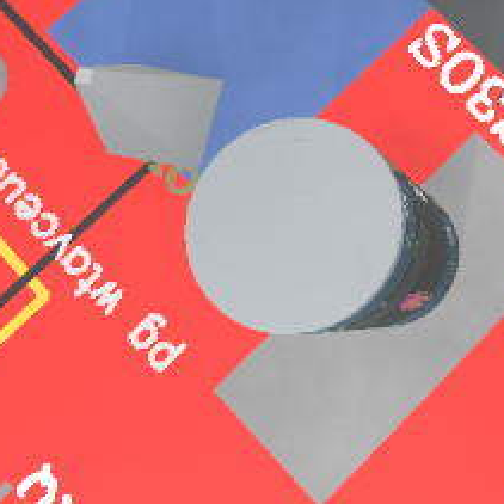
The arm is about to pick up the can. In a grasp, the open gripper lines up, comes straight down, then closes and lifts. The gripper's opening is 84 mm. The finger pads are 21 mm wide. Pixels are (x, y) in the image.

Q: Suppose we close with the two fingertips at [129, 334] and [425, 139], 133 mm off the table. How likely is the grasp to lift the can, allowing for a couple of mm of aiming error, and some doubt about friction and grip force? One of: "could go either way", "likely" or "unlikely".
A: could go either way
